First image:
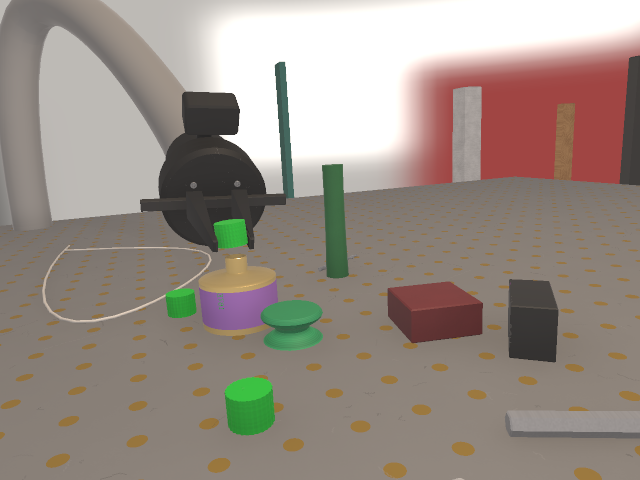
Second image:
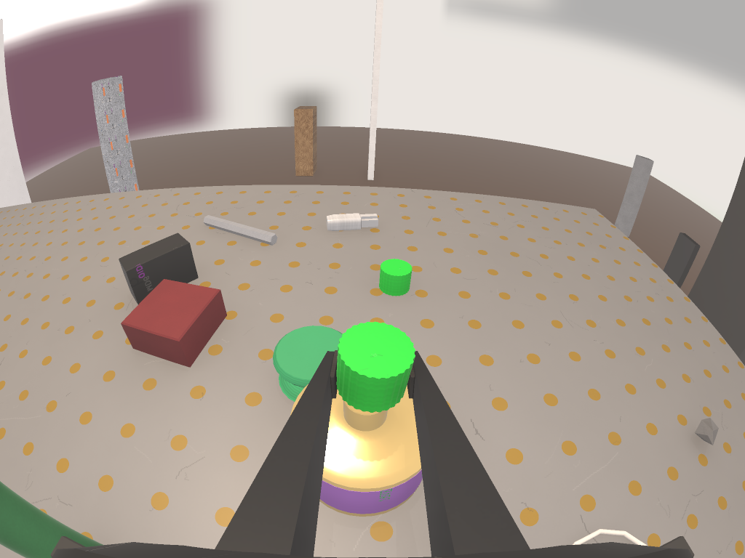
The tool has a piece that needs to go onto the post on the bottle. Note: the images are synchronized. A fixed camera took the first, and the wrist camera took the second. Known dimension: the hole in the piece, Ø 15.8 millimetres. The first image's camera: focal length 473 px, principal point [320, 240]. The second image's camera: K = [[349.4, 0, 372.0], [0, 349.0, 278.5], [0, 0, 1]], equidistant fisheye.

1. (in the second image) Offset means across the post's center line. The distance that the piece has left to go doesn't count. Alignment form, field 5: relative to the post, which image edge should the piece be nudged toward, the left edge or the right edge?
Left edge

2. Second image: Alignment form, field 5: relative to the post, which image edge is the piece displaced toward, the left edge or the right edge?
Right edge

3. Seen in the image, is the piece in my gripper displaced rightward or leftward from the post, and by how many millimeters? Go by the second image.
Rightward, 1.1 mm

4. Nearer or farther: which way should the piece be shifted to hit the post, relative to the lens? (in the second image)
Farther

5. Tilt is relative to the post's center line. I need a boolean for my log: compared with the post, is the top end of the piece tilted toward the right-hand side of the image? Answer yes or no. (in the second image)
yes

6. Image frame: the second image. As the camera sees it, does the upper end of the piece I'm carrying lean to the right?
Yes

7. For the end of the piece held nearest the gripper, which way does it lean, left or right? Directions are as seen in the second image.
right
